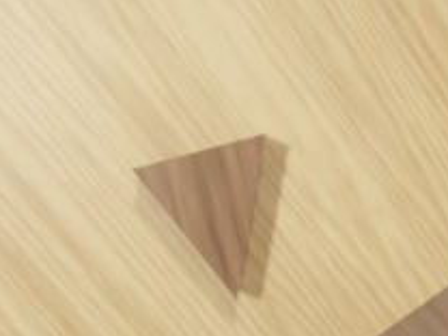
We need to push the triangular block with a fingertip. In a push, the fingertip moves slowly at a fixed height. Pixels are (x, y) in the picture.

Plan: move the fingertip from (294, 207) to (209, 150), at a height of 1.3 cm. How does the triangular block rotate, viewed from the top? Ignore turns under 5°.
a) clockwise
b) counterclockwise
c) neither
b
